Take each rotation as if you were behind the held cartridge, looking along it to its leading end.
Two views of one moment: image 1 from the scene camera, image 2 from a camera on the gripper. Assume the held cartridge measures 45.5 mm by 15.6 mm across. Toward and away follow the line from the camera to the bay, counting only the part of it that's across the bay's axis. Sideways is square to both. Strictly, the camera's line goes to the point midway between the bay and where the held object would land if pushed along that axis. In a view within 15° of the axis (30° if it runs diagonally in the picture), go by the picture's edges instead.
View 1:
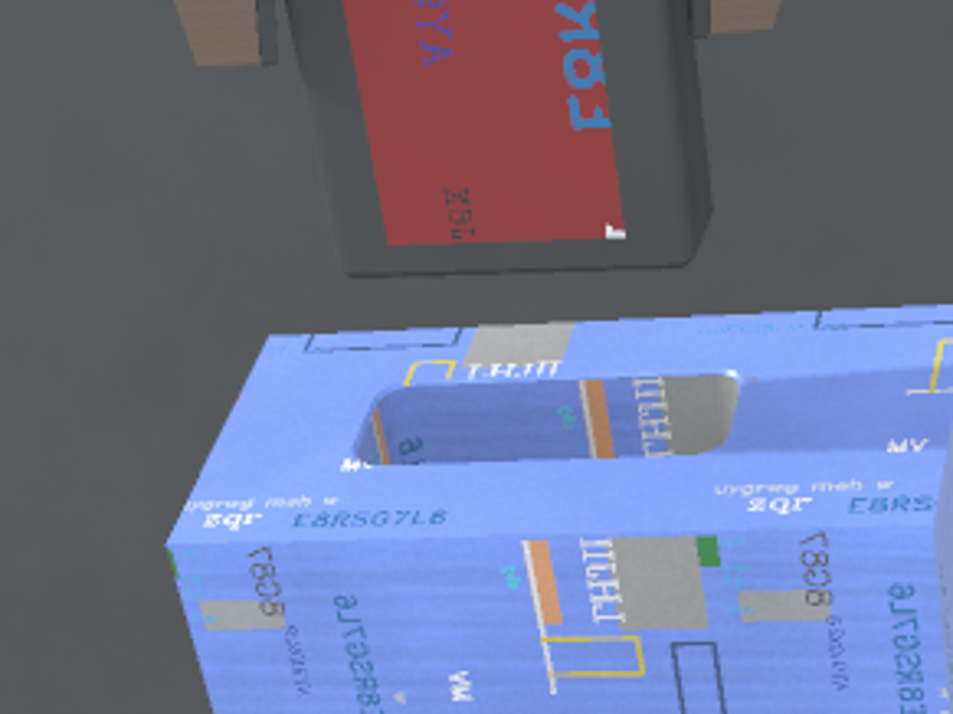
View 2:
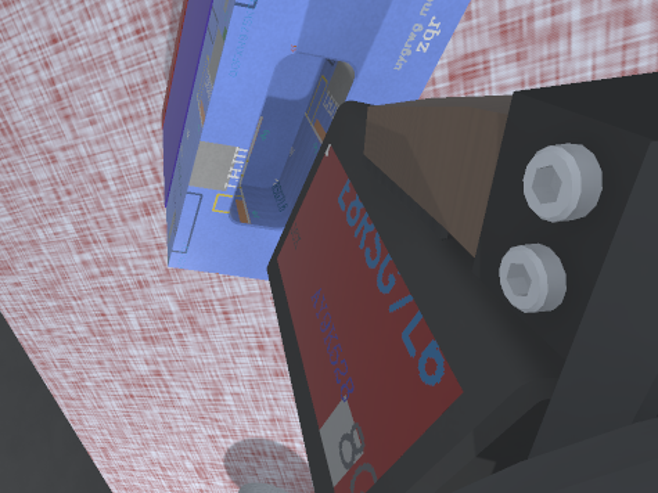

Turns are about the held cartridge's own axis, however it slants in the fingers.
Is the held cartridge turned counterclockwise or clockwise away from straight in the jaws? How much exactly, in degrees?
19° clockwise
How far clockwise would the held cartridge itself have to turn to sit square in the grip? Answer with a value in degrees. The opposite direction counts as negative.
-19
